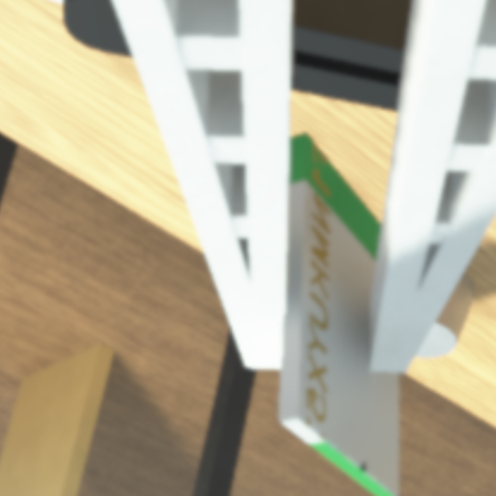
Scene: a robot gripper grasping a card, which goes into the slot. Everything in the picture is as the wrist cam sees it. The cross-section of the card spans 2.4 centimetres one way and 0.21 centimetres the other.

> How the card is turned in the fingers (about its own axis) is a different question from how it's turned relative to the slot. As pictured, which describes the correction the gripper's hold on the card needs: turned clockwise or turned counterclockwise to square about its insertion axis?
It needs to be turned clockwise.

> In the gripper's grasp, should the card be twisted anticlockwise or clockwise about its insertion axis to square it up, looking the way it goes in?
Clockwise

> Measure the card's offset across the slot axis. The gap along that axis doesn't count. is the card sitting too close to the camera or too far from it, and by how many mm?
too far from the camera, 1 mm

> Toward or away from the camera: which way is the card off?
Away from the camera

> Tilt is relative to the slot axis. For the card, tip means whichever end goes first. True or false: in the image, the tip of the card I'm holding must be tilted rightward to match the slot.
False

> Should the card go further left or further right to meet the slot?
left

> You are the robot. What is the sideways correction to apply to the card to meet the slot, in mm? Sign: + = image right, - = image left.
-2 mm

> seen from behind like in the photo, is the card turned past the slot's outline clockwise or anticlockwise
clockwise

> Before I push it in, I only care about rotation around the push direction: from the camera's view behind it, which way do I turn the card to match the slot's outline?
Counterclockwise

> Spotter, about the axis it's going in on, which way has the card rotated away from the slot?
Clockwise

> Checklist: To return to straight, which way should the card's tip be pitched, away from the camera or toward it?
The tip should be pitched 2° toward the camera.
